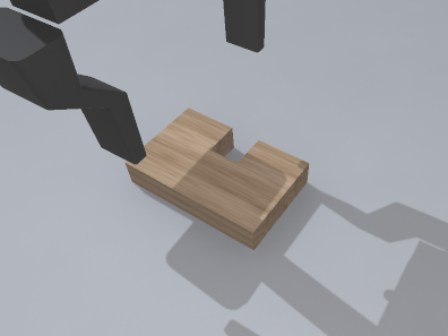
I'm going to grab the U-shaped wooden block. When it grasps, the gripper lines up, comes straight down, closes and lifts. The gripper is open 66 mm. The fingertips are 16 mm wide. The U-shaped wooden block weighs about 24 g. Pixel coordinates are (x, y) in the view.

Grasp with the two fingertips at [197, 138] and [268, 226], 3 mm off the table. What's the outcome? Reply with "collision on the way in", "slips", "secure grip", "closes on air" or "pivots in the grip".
collision on the way in
